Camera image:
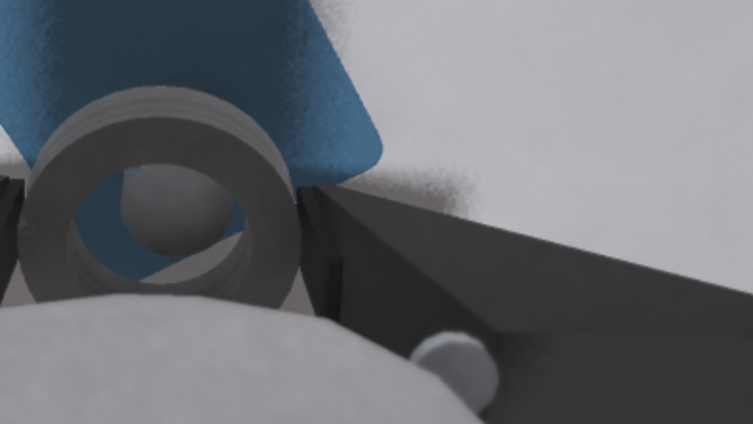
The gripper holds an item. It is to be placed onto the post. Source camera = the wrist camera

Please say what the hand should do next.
It's lined up and straight, so push it straight on.

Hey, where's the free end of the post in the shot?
[177, 207]

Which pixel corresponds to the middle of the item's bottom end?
[159, 209]

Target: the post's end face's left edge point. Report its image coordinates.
[120, 206]

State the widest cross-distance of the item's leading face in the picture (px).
265

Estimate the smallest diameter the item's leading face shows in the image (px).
235

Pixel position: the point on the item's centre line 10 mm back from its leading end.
[159, 244]

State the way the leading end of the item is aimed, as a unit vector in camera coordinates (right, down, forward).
[0.00, -0.43, 0.90]

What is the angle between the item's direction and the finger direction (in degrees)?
10

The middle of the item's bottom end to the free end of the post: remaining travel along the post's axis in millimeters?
3.6 mm

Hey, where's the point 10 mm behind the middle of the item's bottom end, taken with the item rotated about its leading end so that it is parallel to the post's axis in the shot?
[159, 244]

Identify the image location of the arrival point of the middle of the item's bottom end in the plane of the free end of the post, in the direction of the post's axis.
[160, 197]

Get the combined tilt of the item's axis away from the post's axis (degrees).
0
